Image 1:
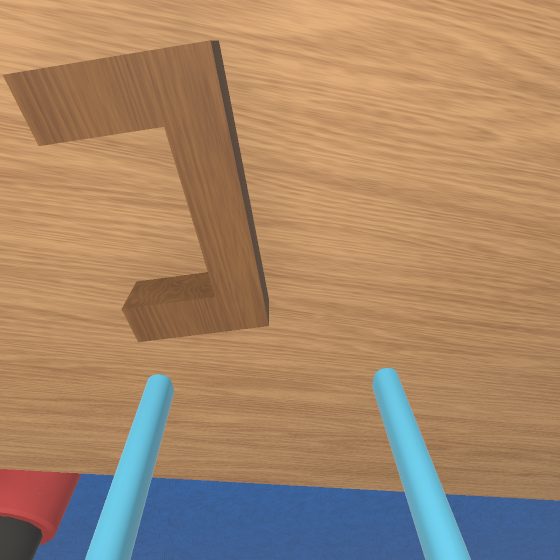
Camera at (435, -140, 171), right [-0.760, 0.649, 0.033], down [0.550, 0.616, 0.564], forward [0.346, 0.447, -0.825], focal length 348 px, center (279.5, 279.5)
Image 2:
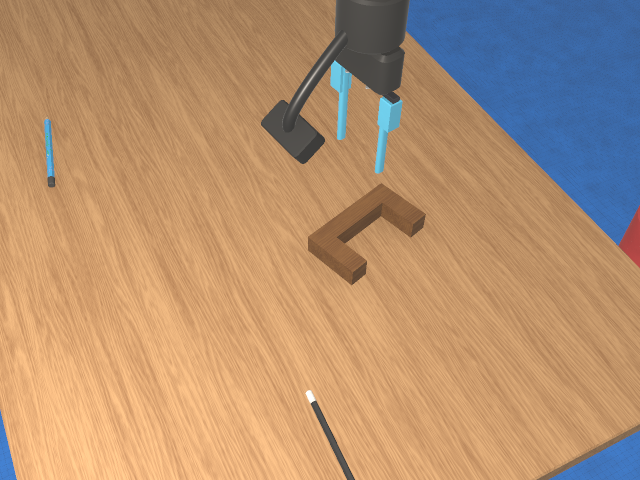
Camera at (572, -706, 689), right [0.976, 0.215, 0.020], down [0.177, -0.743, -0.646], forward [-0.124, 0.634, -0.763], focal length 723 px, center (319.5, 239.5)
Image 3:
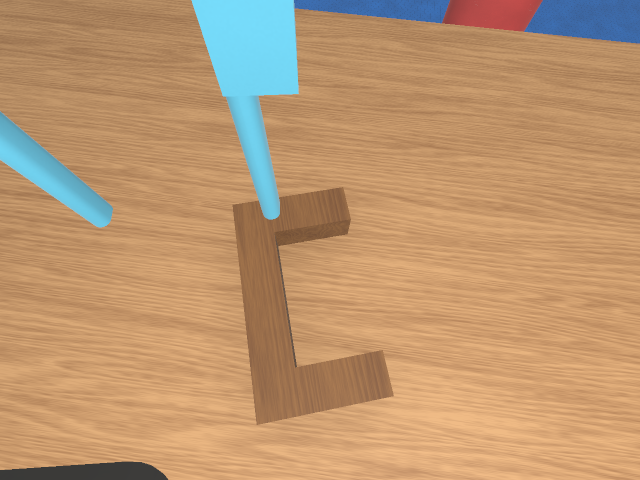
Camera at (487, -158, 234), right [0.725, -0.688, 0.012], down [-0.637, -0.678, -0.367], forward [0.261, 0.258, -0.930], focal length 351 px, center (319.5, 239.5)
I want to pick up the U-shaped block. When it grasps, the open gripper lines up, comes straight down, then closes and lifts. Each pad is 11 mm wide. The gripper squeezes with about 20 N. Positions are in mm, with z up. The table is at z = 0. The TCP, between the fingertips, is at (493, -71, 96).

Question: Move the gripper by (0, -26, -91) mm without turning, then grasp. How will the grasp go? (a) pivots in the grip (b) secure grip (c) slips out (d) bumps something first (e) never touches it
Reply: b

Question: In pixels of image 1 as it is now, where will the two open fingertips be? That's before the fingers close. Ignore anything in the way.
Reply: (173, 211) and (300, 208)
